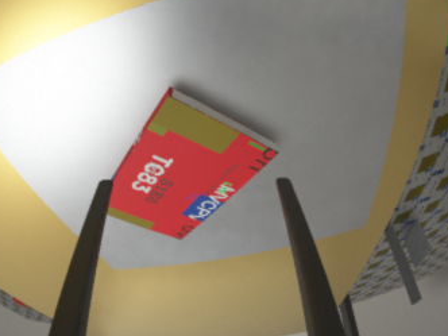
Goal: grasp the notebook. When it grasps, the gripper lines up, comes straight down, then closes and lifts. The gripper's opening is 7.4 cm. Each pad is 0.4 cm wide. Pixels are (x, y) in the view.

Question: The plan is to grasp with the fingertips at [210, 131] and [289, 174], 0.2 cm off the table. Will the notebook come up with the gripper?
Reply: No
